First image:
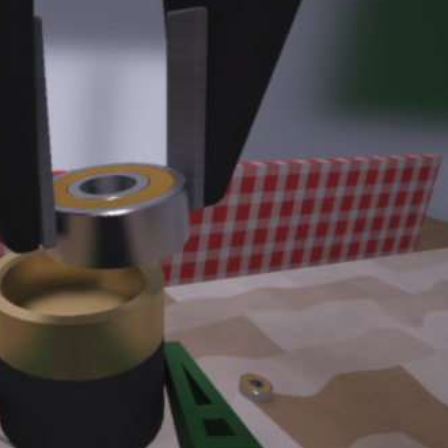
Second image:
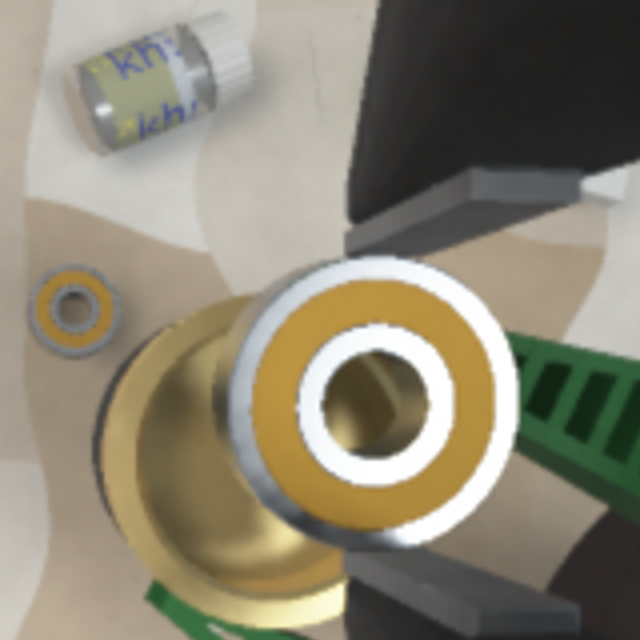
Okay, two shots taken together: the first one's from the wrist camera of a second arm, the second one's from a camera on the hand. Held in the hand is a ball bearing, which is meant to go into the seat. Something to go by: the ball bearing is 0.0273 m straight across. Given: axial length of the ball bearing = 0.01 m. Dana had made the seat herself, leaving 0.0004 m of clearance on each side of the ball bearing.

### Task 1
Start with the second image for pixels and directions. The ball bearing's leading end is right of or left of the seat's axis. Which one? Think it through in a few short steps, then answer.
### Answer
Leading end at (349, 397), seat at (277, 459)
Gap along the axis ≈ 8.8 mm
Pushed straight in, it lands at (327, 397)
Its miss has a component of 50.3 px right
Scale that way ≈ 9.32 px/mm
Offset = 50.3 / 9.32 = 5.4 mm
=> right
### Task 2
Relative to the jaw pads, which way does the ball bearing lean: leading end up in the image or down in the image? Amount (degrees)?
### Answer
up, 5 degrees
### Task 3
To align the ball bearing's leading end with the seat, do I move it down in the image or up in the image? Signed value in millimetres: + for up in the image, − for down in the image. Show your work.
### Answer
Leading end at (349, 397), seat at (277, 459)
Gap along the axis ≈ 8.8 mm
Pushed straight in, it lands at (327, 397)
Its miss has a component of 62.3 px up in the image
Scale that way ≈ 9.53 px/mm
Offset = 62.3 / 9.53 = 6.5 mm
=> -6.5
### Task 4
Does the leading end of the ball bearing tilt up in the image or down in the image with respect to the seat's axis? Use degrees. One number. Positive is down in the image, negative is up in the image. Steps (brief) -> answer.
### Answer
Leading end at (349, 397)
10 mm back along its center line: (377, 405)
If it were straight, that would be at (378, 396)
The difference has a component of 8.9 px down in the image
At about 11.07 px/mm, that's 8.9 / 11.07 = 0.8 mm
Its rear end leans asin(0.8 / 10) = 5° that way, so its leading end points up in the image
=> -5
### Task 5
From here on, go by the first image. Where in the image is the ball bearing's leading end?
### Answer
(113, 233)
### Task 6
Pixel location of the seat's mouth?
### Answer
(71, 273)
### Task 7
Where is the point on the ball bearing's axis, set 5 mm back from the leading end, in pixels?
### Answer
(110, 208)
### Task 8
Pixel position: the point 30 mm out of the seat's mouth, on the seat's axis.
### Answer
(61, 121)
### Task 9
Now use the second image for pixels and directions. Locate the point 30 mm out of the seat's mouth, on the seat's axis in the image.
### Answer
(352, 477)
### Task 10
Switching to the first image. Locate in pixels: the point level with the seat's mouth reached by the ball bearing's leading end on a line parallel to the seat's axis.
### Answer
(114, 276)
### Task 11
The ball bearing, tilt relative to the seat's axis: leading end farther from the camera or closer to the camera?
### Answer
farther
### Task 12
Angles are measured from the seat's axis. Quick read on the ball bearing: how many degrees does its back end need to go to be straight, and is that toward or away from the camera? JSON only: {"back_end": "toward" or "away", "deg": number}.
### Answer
{"back_end": "away", "deg": 2}
